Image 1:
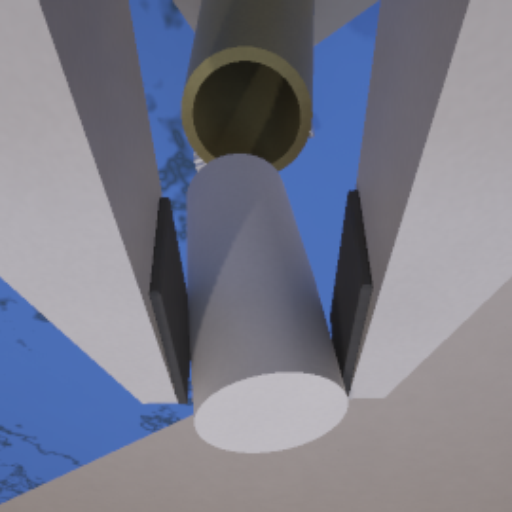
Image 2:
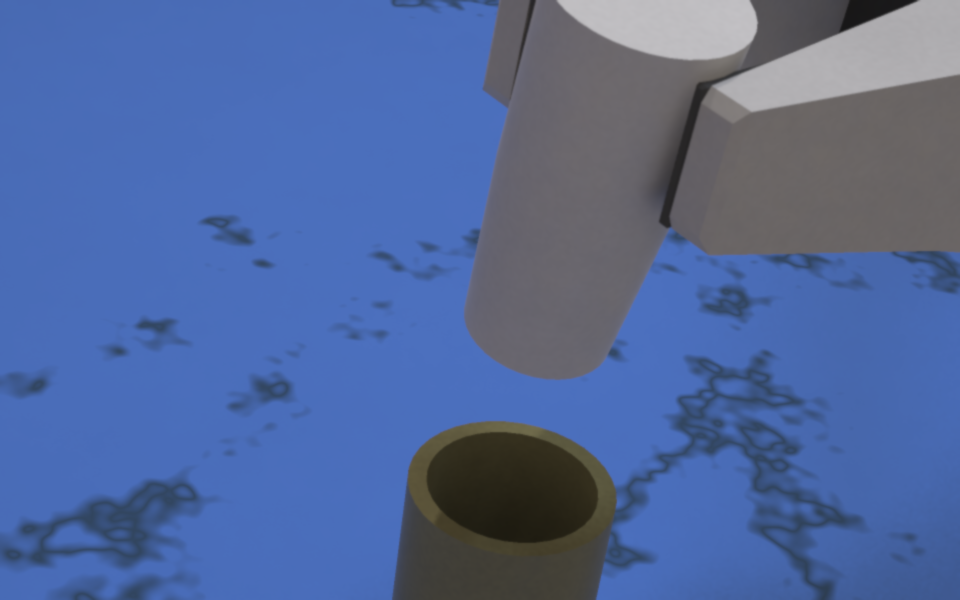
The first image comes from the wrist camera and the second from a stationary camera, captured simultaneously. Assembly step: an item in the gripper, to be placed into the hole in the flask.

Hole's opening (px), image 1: (246, 119)
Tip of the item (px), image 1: (235, 199)
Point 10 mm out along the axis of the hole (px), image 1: (242, 151)
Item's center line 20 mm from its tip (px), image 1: (249, 283)
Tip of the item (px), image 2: (537, 325)
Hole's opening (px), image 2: (512, 485)
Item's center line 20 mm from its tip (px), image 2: (583, 192)
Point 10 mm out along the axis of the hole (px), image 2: (523, 420)
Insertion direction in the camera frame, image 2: [-0.12, 0.84, 0.54]
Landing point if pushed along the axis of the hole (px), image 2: (510, 483)
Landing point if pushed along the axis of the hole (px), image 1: (244, 119)

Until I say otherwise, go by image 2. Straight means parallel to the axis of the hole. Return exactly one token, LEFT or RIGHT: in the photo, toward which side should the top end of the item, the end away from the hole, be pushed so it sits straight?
LEFT

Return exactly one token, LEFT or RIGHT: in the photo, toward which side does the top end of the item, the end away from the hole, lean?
RIGHT

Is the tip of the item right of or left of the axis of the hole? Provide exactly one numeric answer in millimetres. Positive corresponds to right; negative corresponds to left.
-0.2

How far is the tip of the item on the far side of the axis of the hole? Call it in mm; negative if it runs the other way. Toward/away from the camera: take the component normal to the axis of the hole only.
0.3

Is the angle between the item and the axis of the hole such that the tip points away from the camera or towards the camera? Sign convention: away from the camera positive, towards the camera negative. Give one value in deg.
7.9
